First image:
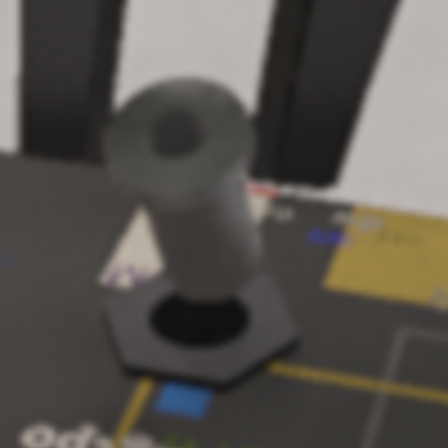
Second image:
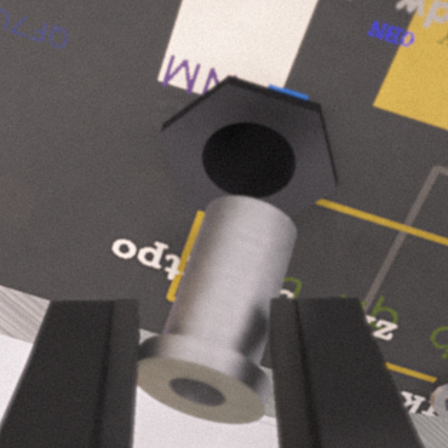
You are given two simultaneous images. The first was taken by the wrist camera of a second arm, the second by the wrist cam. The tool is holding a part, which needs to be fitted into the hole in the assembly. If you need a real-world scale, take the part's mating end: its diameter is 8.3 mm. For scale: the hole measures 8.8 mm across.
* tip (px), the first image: (211, 258)
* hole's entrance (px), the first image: (199, 317)
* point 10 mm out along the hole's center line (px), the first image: (198, 219)
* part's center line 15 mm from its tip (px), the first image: (179, 144)
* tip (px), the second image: (251, 223)
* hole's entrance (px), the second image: (248, 161)
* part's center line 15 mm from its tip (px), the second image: (201, 378)
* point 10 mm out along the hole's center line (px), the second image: (235, 230)
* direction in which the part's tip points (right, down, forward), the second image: [0.29, -0.77, 0.57]
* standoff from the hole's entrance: 7 mm
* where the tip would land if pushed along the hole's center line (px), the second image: (259, 174)
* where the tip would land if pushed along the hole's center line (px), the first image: (212, 328)

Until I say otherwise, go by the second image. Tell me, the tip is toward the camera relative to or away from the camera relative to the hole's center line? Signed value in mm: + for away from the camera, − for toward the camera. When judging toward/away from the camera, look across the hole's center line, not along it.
1

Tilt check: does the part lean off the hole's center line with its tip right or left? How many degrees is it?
right, 7 deg

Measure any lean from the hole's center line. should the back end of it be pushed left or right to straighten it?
right

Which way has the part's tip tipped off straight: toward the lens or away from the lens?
Toward the lens, by 20°.

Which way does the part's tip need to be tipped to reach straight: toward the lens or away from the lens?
Away from the lens, by 20°.

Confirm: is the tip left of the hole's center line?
no

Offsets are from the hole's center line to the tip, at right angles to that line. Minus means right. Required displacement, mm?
1 mm

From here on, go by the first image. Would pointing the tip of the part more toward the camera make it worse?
No

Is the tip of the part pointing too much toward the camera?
No
